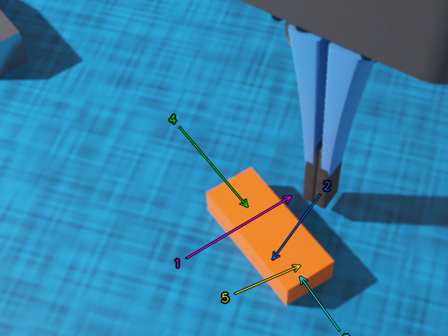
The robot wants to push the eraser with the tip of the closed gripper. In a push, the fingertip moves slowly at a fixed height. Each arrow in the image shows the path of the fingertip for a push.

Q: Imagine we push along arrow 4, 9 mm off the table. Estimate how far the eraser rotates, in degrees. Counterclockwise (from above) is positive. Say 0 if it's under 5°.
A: 0
